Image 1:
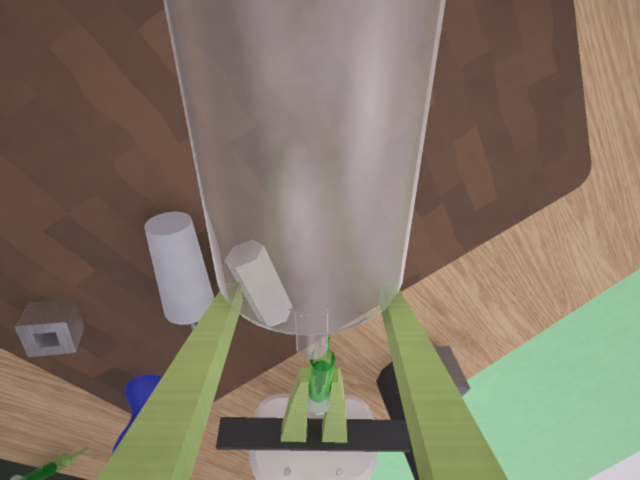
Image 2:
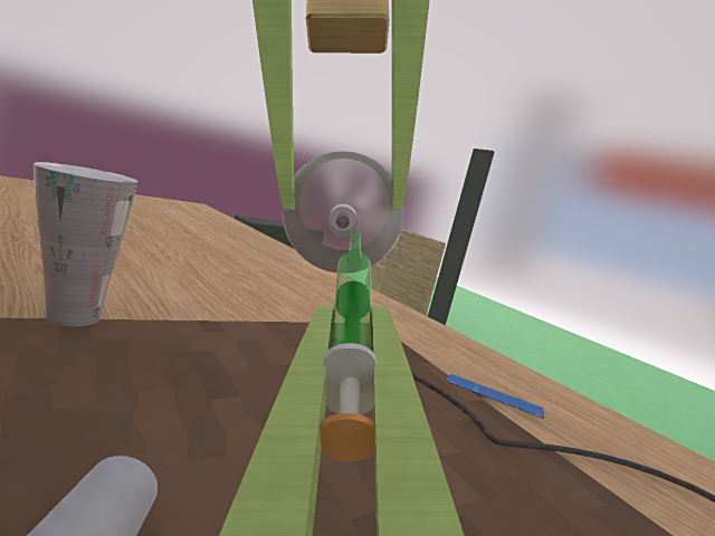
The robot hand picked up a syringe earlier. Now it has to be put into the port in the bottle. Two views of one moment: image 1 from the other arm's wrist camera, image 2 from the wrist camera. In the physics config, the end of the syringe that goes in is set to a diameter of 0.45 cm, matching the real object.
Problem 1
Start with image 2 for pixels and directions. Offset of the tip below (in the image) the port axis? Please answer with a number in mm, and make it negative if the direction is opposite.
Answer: 4.8
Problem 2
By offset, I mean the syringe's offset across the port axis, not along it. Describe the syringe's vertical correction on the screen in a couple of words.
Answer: Move it up
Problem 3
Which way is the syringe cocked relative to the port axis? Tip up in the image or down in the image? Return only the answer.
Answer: Up
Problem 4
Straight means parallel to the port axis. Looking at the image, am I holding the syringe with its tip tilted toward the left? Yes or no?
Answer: No
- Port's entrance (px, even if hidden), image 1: [311, 347]
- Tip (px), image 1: [325, 338]
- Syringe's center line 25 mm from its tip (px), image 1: [322, 361]
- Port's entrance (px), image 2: [342, 221]
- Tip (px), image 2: [355, 235]
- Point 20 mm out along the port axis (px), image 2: [342, 227]
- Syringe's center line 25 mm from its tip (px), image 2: [354, 270]
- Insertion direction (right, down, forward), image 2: [-0.02, -0.20, 0.98]
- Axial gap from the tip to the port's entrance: 0.7 mm
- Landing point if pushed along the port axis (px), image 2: [355, 234]
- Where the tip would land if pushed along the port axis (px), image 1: [325, 336]
